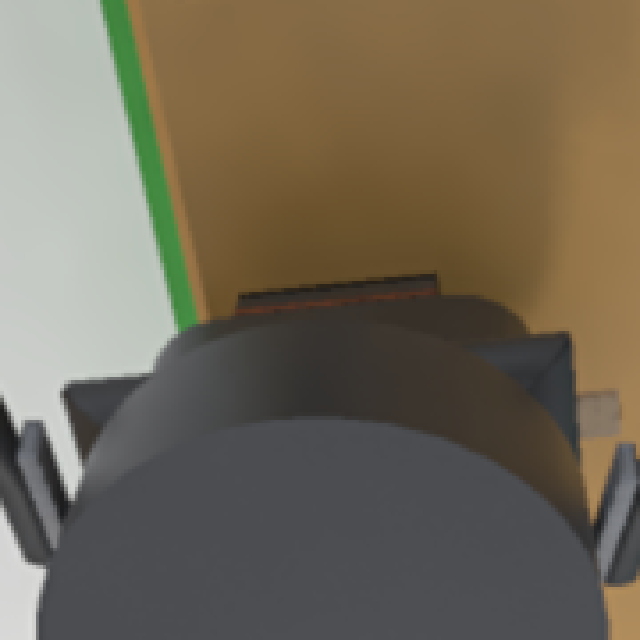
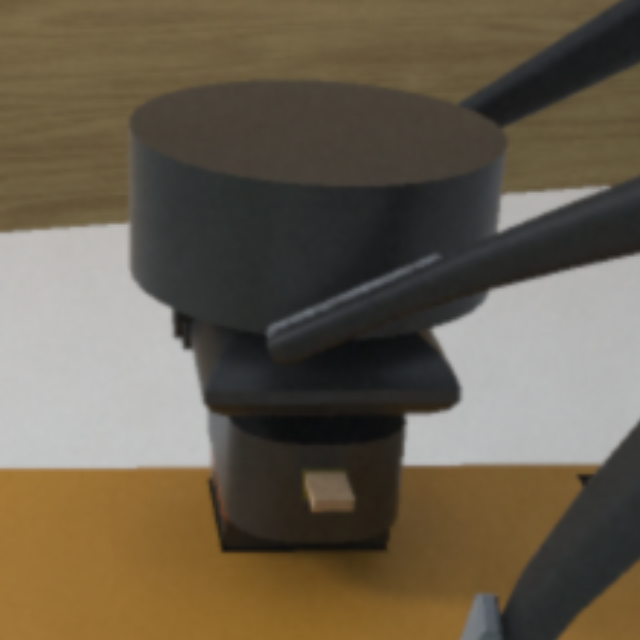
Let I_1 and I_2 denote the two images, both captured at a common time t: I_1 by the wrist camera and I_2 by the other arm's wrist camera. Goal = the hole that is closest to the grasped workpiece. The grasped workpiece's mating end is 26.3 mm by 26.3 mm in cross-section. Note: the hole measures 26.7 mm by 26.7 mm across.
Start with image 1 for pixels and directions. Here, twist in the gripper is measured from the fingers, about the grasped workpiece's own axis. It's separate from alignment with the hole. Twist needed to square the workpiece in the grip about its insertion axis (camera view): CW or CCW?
CW
